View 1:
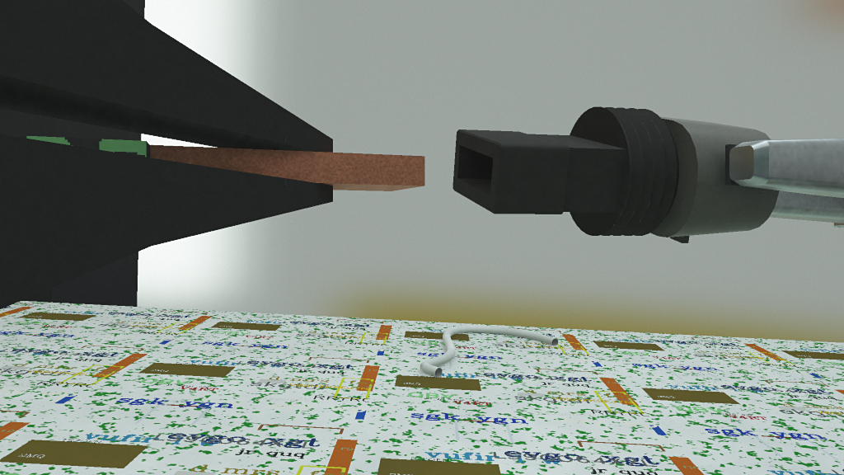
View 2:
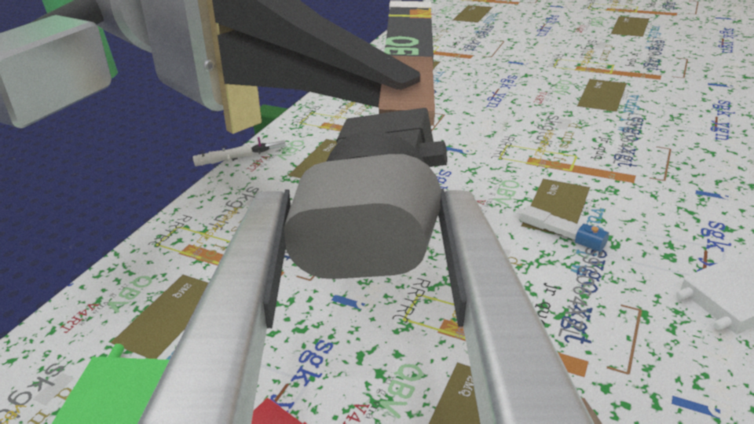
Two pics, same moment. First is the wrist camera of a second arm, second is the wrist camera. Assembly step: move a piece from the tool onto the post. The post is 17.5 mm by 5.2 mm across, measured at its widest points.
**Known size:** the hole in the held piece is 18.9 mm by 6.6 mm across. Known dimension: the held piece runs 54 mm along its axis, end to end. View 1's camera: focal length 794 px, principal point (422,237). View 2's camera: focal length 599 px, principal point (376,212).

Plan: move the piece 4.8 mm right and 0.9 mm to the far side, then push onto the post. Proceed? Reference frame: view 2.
No. Swing the piece's tail end 6° right, pivoting on its leading end. Turn it 13° clockwise, as seen from its tail end. Then make that move, and guide it straight on.
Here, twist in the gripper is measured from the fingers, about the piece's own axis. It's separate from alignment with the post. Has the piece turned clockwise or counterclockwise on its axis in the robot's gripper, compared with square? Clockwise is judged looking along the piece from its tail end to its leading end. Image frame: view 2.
counterclockwise
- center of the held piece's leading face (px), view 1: (474,168)
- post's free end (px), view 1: (407,174)
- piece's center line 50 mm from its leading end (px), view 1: (707,174)
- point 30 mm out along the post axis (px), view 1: (547,179)
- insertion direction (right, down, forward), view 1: [-0.93, 0.00, -0.37]
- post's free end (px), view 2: (406,117)
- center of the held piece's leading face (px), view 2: (389,131)
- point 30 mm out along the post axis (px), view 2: (404,167)
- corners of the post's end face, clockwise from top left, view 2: (378,109), (435,110), (434,126), (378,124)
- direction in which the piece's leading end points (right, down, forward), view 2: [0.17, -0.56, 0.81]
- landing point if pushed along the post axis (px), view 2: (391,114)
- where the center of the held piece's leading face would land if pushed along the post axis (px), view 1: (416,166)
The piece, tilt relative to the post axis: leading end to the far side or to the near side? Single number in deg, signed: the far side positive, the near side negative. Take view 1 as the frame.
6
